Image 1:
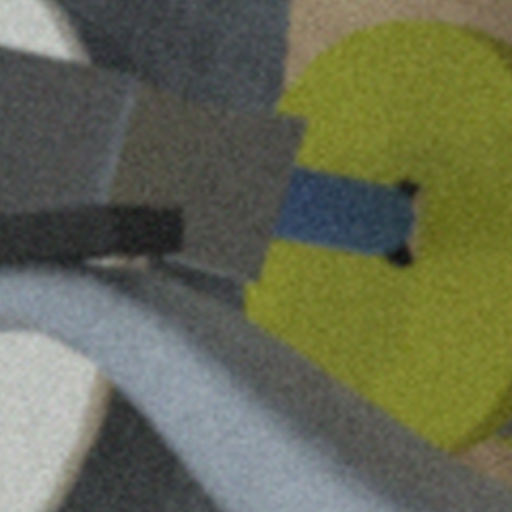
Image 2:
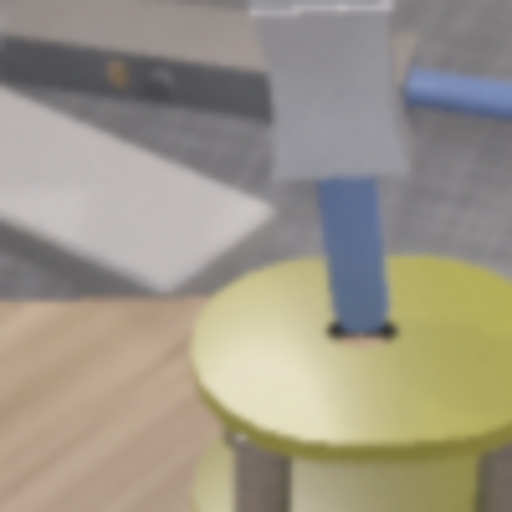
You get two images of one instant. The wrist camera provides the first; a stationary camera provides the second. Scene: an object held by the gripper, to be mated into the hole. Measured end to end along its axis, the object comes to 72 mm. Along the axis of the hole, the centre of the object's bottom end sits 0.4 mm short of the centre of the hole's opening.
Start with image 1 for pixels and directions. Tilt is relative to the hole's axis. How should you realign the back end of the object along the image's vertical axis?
Tilt it down
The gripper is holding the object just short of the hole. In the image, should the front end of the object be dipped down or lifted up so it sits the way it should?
up
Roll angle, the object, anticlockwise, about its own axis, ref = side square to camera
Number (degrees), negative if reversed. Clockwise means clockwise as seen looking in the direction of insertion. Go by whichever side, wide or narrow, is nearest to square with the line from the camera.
-1
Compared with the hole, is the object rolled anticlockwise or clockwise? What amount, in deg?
Clockwise, 8 degrees
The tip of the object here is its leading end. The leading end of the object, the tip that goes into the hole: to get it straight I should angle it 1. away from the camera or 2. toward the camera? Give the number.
2
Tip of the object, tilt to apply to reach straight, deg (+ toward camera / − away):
10°
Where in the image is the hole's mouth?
(404, 224)
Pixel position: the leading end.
(399, 224)
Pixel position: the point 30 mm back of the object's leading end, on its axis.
(75, 158)
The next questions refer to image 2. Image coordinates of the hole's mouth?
(362, 330)
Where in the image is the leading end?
(363, 326)
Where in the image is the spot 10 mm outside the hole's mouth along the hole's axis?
(365, 235)
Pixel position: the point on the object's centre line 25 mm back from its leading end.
(330, 54)
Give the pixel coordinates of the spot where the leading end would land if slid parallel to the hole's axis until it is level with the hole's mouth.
(362, 330)
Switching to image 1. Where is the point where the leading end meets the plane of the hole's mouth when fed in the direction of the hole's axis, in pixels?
(404, 225)
